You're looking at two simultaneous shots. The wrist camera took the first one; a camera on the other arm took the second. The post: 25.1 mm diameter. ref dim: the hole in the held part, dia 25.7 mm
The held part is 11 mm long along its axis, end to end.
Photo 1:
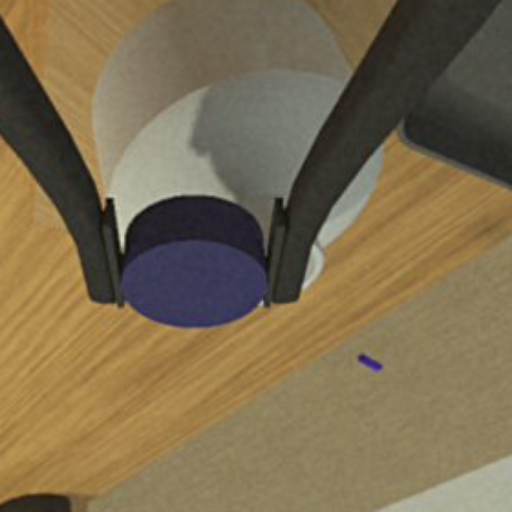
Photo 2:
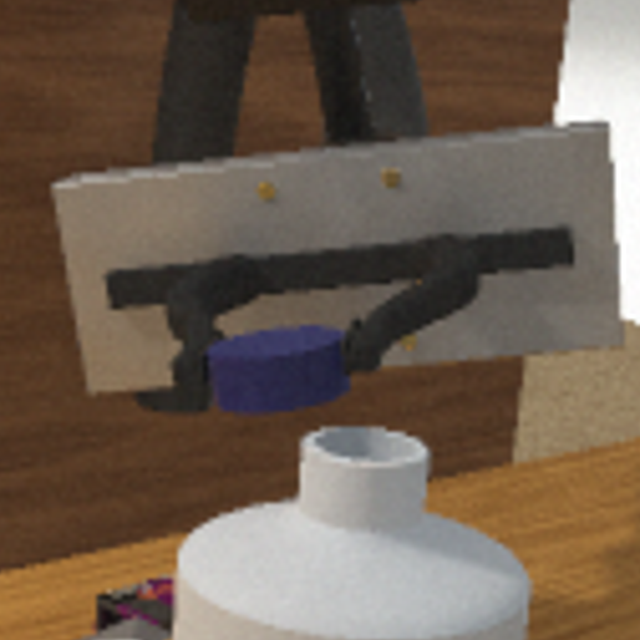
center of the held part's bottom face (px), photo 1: (193, 243)
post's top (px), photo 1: (272, 274)
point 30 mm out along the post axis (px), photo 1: (311, 385)
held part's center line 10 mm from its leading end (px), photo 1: (193, 283)
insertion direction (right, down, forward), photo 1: [-0.19, -0.84, 0.51]
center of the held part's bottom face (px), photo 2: (283, 395)
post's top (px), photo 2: (366, 445)
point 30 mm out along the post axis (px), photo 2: (380, 293)
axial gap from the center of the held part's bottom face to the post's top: 2.9 mm
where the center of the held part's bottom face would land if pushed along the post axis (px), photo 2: (282, 409)
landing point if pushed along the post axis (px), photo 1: (191, 232)
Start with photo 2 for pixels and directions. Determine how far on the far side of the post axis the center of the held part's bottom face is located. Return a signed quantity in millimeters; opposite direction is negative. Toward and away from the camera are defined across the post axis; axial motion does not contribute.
20.8
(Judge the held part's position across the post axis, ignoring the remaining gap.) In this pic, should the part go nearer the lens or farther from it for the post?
Nearer
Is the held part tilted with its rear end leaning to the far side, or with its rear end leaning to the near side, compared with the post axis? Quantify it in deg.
far side, 1 degree
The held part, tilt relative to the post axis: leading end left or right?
right
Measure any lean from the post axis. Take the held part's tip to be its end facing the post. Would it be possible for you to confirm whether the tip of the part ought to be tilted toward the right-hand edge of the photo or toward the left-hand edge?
It ought to be tilted toward the left-hand edge.
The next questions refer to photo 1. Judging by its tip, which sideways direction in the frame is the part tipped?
Right
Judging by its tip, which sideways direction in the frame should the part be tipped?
Left
